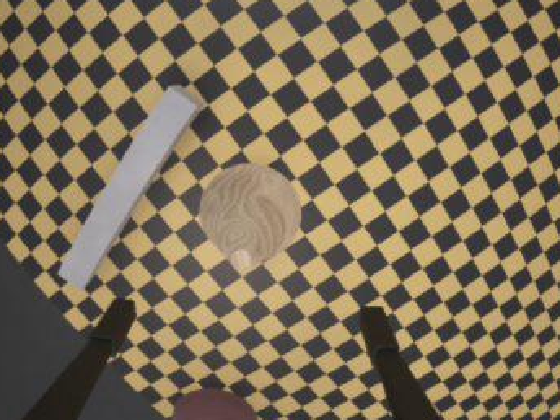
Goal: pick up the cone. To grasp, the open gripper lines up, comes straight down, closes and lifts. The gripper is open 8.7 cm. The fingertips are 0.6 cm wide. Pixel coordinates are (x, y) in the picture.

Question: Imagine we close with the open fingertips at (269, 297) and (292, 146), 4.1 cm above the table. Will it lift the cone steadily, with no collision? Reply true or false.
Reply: false
